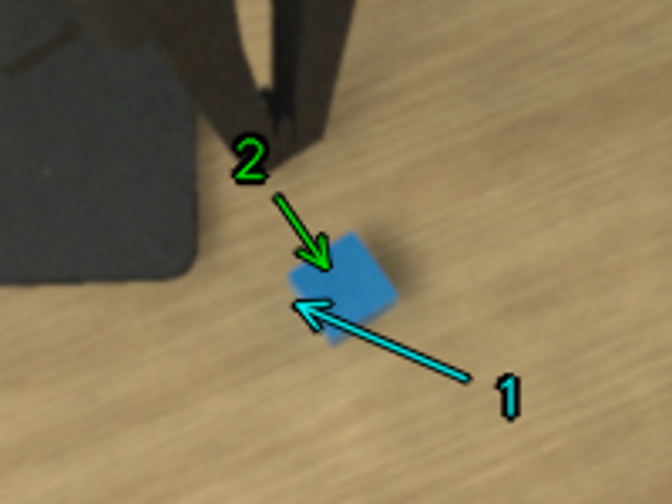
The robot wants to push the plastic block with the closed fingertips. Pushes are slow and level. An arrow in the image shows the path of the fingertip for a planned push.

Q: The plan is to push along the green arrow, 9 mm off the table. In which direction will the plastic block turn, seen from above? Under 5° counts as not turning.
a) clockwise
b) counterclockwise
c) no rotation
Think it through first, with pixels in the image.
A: The push goes from [278, 197] to [326, 266].
In the image, it goes mostly down.
The center of mass is at [342, 290].
The push's line passes through the center of mass.
Pushing down, through the center of mass, slides it with almost no turn.
Answer: c
